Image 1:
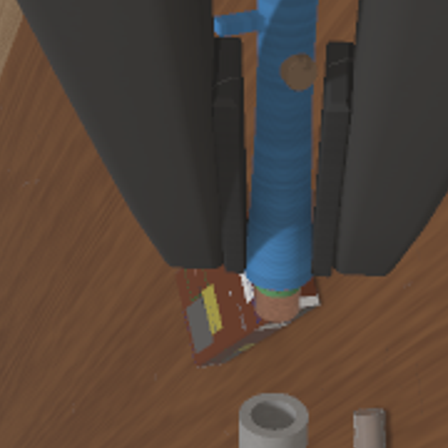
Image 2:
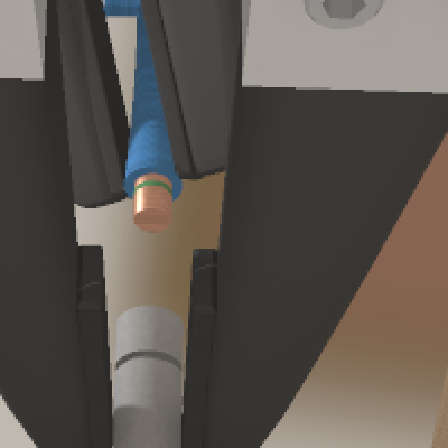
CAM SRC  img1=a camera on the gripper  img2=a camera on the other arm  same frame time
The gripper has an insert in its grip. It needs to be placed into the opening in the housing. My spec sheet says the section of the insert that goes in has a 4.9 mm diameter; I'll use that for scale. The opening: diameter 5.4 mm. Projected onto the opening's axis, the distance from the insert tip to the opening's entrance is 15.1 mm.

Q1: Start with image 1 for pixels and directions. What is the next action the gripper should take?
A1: It's lined up and straight, so slide it straight in.

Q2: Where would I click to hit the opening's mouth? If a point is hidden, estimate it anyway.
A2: (273, 414)

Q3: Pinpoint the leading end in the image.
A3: (277, 309)

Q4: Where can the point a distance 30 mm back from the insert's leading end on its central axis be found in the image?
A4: (286, 49)

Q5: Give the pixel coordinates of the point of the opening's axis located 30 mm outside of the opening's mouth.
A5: (281, 189)

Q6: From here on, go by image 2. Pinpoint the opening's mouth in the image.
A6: (149, 325)

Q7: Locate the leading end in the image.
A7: (152, 220)

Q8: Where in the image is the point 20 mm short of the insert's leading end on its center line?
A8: (155, 90)

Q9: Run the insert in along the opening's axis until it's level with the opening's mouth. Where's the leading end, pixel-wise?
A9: (149, 325)

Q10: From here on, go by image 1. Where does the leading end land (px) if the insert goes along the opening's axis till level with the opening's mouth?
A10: (273, 414)
